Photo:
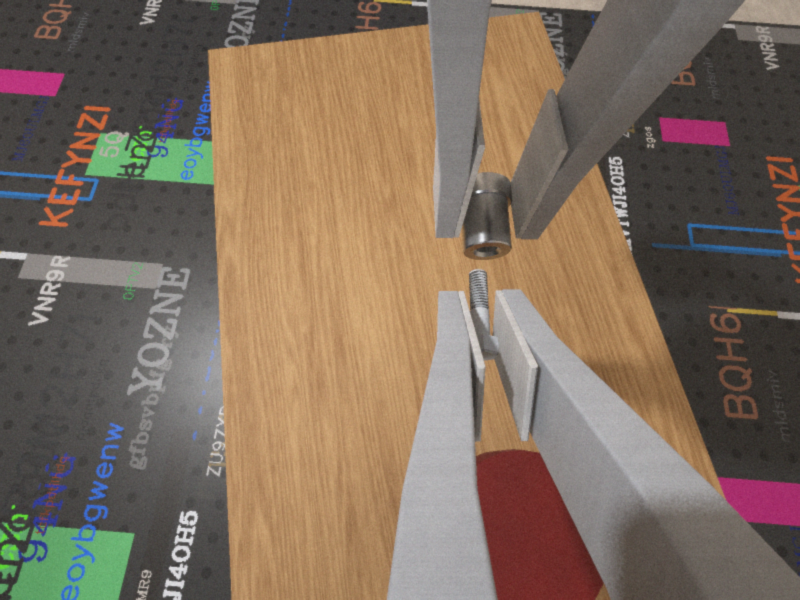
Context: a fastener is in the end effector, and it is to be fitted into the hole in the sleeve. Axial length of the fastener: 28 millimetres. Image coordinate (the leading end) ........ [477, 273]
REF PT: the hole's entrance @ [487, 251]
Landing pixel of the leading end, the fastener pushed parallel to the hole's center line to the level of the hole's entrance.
[476, 250]

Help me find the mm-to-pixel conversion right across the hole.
3.1

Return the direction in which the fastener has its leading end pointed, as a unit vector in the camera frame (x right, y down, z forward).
[0.04, -0.90, 0.43]

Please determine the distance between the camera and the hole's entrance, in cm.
14.4 cm

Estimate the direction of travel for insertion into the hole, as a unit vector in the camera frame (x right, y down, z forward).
[-0.01, -0.96, 0.27]

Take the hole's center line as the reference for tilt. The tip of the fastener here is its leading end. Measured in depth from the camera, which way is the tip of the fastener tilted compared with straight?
Away from the camera

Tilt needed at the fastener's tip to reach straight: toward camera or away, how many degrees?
Toward, 10°

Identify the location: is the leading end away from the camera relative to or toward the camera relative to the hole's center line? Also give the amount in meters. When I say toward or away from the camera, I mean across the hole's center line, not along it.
Toward, 0.0020 m

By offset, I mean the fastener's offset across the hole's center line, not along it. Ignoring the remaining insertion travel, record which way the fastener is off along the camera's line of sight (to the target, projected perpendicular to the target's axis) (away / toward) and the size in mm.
Toward, 2.0 mm

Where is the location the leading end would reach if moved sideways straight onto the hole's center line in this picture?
[488, 274]

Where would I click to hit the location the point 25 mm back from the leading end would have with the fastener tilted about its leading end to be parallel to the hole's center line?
[482, 349]

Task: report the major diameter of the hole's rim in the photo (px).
21 px

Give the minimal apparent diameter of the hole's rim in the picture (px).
8 px

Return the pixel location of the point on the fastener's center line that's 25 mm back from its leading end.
[481, 345]
